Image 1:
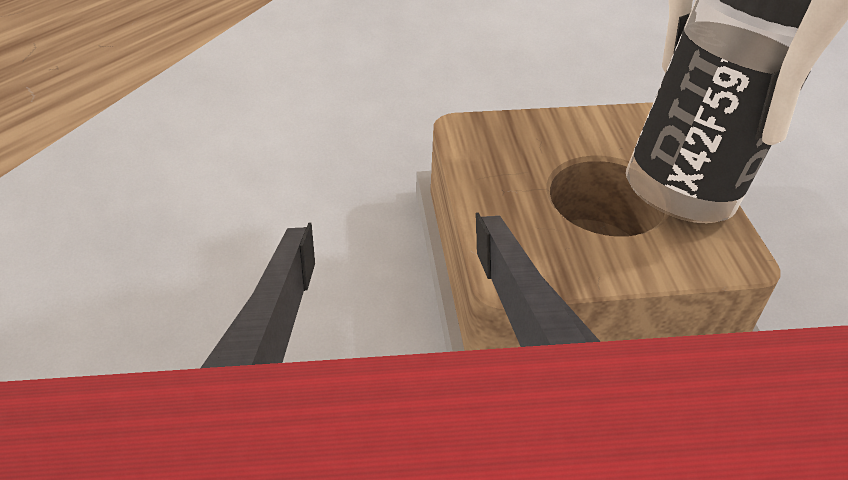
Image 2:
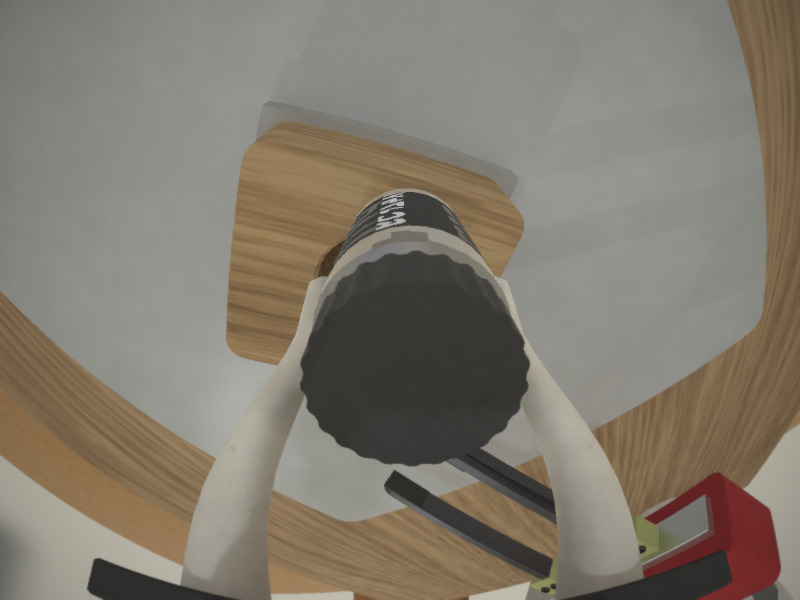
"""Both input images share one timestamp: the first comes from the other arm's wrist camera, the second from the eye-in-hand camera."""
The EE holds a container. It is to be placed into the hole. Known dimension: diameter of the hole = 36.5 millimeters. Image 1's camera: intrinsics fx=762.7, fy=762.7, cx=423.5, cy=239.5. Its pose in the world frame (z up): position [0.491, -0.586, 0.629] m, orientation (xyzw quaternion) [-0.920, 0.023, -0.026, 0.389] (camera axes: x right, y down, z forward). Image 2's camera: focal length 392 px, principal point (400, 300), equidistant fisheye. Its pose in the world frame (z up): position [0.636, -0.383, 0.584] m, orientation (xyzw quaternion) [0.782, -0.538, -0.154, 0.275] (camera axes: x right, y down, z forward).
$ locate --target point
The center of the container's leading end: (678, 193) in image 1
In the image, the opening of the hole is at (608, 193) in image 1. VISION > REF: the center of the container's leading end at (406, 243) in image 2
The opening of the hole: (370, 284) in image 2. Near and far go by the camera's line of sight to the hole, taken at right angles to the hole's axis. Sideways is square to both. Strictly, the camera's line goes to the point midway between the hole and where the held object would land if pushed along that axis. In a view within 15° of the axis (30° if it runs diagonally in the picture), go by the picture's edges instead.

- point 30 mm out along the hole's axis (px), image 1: (629, 114)
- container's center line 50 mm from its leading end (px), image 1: (749, 41)
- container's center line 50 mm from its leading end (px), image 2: (411, 317)
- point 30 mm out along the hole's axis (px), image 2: (370, 344)
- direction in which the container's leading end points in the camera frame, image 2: [0.00, -0.42, 0.91]
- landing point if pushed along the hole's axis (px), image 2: (405, 238)
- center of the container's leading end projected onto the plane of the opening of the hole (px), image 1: (675, 201)

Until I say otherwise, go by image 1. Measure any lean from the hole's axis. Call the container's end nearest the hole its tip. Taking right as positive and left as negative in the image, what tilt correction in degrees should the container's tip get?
6°

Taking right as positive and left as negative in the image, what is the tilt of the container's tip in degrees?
-6°

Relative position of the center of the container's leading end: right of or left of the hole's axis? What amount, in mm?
right, 20.3 mm

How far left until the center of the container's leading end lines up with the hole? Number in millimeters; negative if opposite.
20.3

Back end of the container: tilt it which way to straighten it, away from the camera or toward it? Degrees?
Toward the camera, 11°

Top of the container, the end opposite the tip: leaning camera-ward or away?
Away

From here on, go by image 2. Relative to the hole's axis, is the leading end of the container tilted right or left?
right

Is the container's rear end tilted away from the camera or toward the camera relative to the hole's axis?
toward
